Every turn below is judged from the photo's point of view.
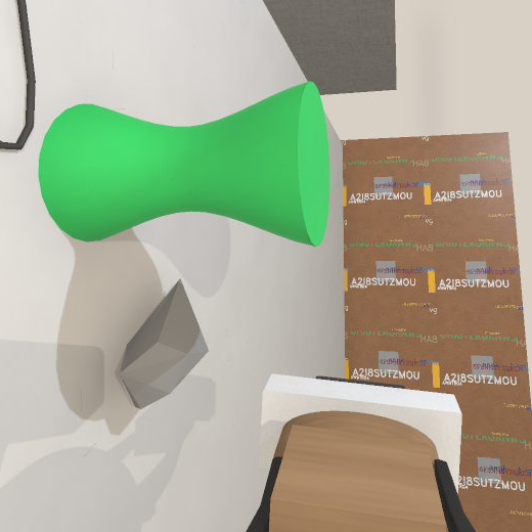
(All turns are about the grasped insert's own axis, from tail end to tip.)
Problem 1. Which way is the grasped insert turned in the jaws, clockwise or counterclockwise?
Clockwise
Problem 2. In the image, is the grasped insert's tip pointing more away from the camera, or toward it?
Away
